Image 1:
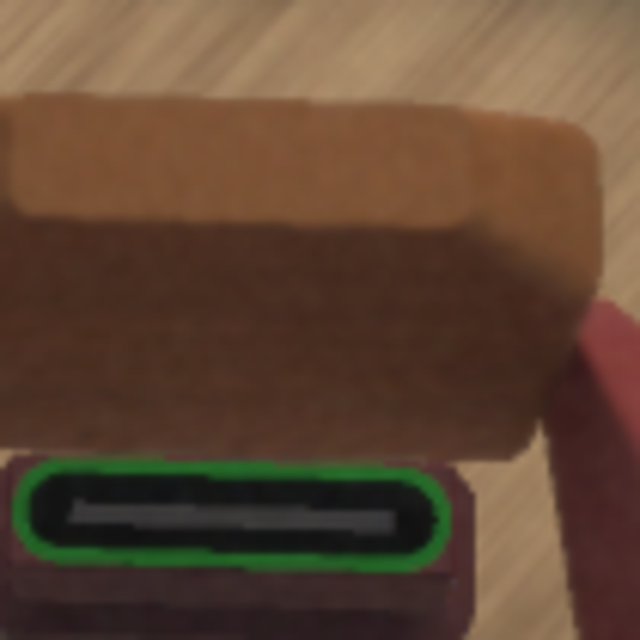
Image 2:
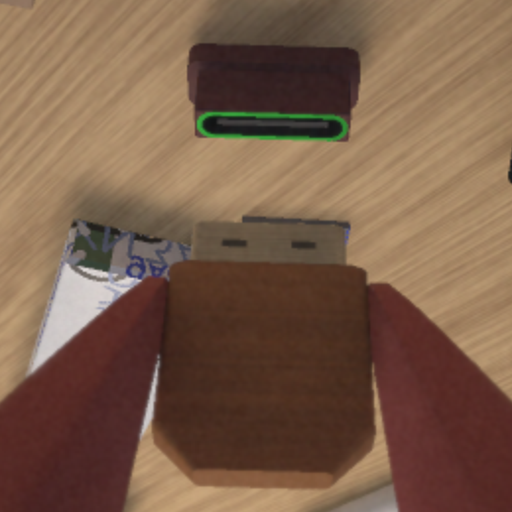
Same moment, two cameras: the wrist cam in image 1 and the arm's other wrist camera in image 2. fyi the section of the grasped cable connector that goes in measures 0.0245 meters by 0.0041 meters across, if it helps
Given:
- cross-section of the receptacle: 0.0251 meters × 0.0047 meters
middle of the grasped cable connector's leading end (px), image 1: (234, 420)
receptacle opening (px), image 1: (231, 514)
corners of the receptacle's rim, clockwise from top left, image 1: (32, 470), (433, 481), (433, 558), (28, 547)
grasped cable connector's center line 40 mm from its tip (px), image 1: (241, 181)
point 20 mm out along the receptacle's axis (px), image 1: (234, 436)
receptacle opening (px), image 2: (272, 126)
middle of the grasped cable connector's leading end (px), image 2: (269, 230)
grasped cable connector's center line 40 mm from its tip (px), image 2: (262, 460)
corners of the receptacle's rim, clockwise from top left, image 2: (202, 114), (342, 119), (340, 138), (203, 134)
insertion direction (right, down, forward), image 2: [0.02, -0.76, 0.65]
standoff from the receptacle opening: 24 mm
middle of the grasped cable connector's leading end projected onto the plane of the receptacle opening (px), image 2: (272, 126)
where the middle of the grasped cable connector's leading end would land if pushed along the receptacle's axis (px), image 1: (231, 516)
